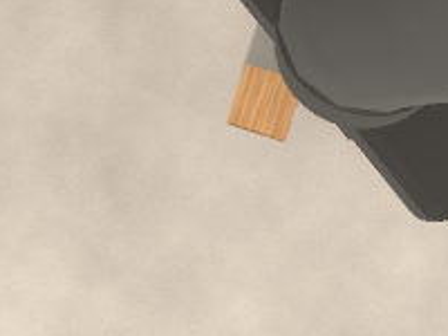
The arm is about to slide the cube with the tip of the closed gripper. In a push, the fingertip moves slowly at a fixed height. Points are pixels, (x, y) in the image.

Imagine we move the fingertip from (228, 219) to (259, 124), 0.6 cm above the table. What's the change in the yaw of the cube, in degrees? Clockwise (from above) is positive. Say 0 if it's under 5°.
0
